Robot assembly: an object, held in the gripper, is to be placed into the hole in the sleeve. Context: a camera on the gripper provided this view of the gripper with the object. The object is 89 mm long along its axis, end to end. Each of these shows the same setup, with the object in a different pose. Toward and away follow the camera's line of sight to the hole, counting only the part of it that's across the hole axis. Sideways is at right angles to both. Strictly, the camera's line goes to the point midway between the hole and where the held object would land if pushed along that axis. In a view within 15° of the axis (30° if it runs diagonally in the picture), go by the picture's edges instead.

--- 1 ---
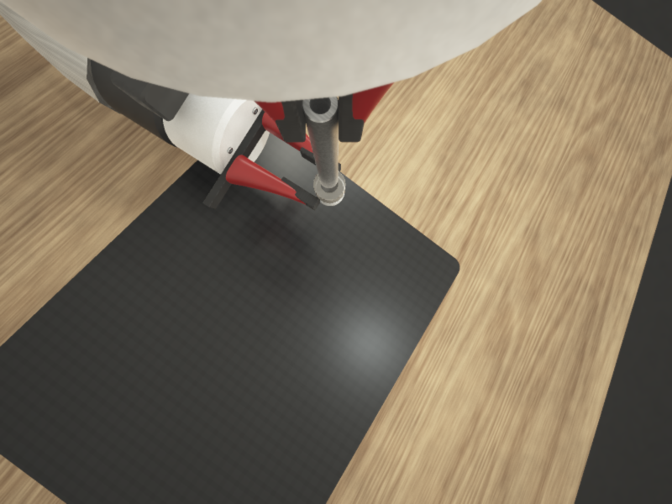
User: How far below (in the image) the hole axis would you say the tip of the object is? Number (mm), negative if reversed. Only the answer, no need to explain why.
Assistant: 0
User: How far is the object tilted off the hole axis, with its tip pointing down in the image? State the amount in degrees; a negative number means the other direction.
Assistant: 0.0
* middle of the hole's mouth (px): (329, 184)
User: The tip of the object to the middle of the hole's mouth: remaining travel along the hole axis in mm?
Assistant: Hard to tell from nearly end-on: roughly 2 to 22 mm. A side view would help.

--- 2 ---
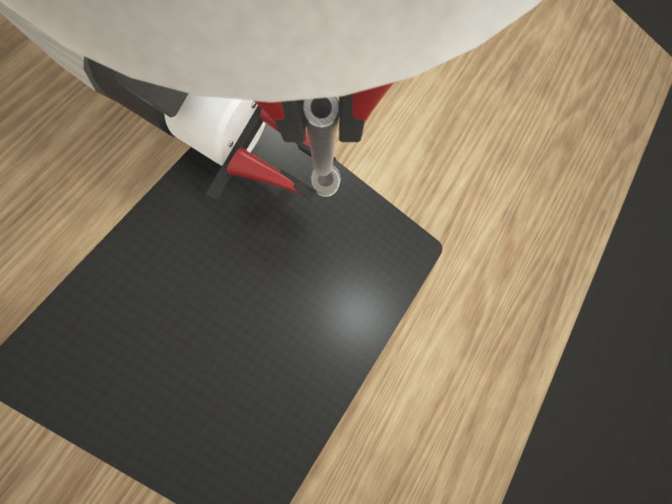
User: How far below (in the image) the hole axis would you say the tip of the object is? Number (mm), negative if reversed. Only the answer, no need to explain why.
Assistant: -3
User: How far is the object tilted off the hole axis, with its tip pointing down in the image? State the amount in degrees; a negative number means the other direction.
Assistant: 0.0
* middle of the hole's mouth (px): (325, 178)
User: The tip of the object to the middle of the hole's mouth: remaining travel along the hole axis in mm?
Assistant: Hard to tell from nearly end-on: roughly 17 to 39 mm. A side view would help.

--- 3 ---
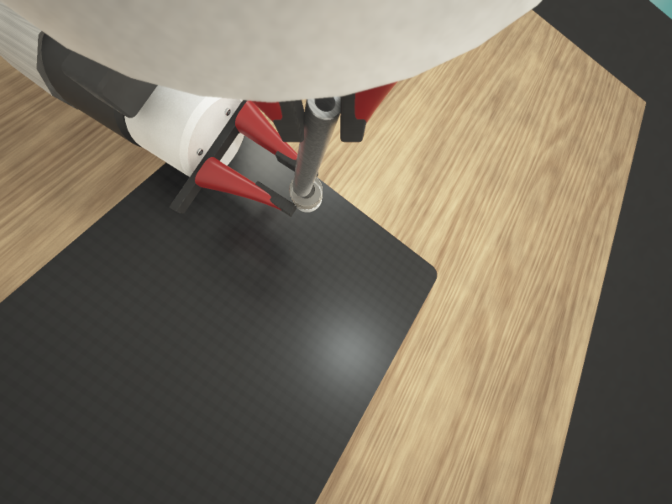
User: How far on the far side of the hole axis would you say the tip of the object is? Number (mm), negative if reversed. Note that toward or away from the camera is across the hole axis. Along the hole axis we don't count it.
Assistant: 0
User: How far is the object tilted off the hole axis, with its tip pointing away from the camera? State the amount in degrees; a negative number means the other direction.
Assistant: -1.5
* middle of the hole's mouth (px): (305, 189)
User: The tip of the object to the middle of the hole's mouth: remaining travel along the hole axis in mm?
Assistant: Hard to tell at this size: roughly 0 to 17 mm. A closer look would help.

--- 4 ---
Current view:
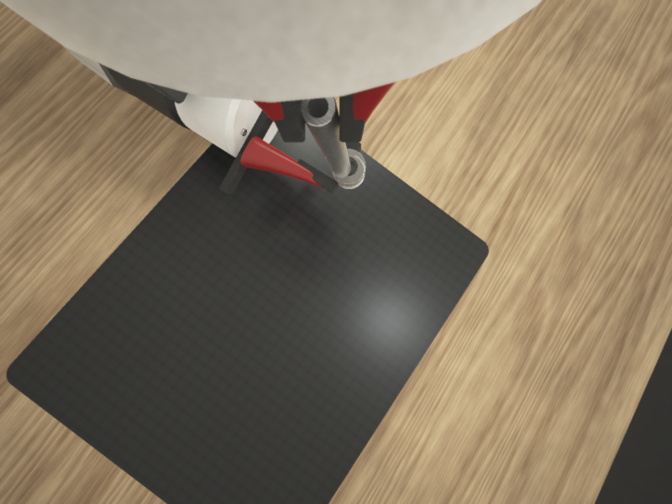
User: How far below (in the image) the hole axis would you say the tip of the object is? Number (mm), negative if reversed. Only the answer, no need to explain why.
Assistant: 1
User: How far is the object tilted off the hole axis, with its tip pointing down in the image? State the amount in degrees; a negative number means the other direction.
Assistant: 0.0
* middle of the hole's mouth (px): (348, 166)
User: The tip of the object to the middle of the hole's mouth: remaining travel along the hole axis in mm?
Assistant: Hard to tell from nearly end-on: roughly 0 to 10 mm. A side view would help.

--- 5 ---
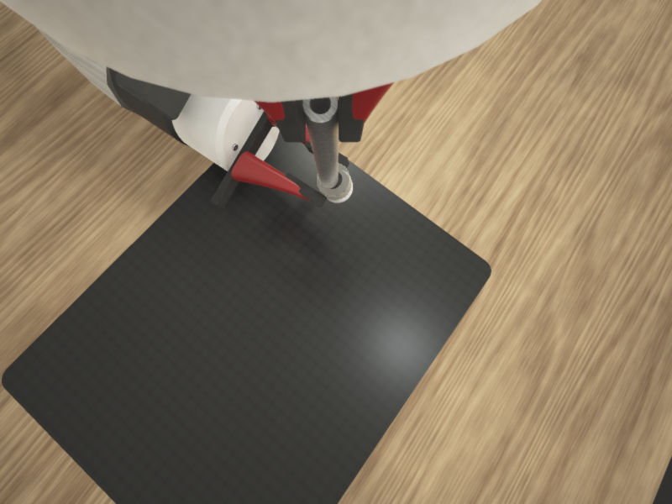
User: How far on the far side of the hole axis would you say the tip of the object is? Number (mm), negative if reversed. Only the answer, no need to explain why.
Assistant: 1
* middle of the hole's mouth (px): (332, 179)
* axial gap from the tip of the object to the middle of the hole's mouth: 1 mm

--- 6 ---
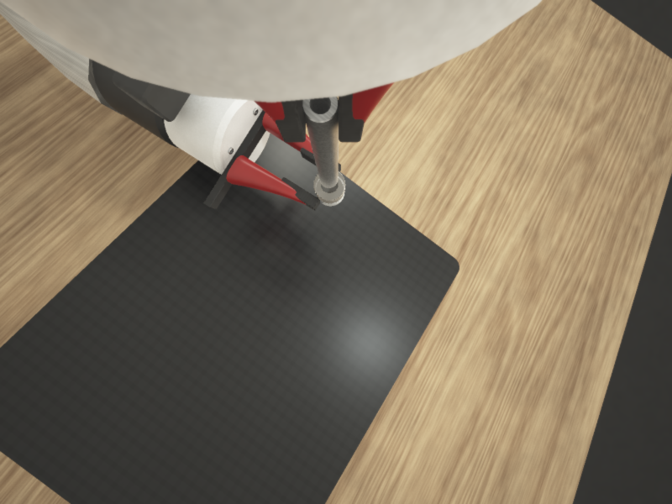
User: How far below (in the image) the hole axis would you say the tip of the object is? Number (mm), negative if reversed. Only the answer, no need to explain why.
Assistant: 0
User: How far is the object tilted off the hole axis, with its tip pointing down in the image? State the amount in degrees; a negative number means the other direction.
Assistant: 0.0
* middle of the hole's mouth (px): (329, 184)
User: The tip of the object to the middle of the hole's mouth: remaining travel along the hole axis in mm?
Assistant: Hard to tell from nearly end-on: roughly 3 to 23 mm. A side view would help.

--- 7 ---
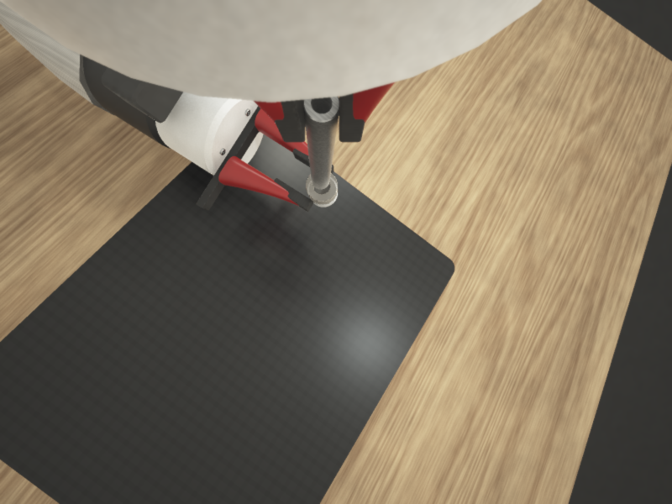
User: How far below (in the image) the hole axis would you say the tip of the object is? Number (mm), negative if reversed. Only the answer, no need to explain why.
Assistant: 0
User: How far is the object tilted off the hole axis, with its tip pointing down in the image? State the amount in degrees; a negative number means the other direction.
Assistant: 0.6
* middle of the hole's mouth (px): (321, 185)
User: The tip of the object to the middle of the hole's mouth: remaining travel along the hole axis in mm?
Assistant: Hard to tell from nearly end-on: roughly 2 to 23 mm. A side view would help.

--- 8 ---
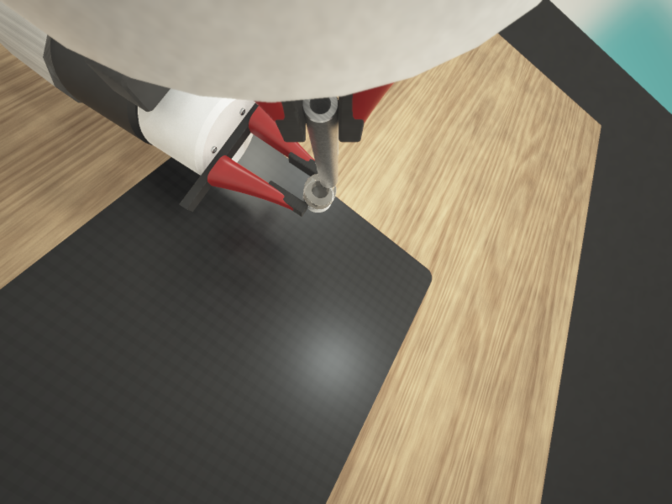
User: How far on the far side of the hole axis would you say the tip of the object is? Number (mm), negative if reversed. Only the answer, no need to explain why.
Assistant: 5
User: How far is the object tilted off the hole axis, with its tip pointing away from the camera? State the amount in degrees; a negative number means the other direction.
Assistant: 6.7
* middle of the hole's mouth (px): (320, 189)
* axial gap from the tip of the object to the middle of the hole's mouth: 12 mm
